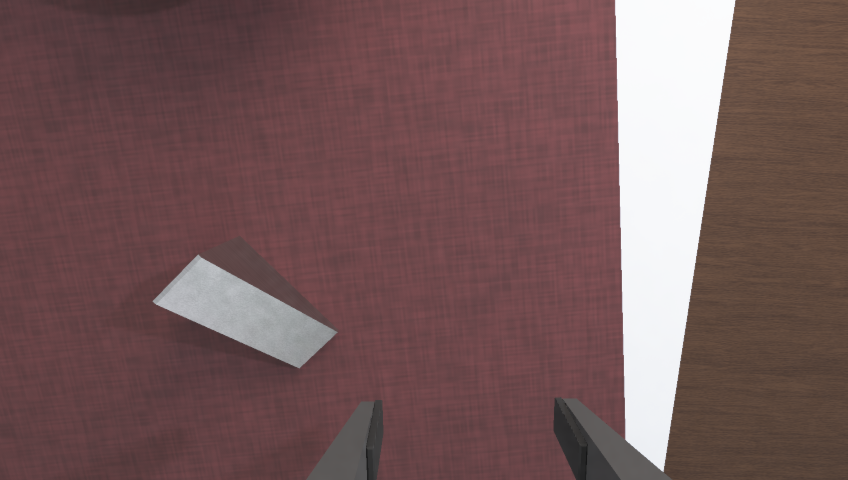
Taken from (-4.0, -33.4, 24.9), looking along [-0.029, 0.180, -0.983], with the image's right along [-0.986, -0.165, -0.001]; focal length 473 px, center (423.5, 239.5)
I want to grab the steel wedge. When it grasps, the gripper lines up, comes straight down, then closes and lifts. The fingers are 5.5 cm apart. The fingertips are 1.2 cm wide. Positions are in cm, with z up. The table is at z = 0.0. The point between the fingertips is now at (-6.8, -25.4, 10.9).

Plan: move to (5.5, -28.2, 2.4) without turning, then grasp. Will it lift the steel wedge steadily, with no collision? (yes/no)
no
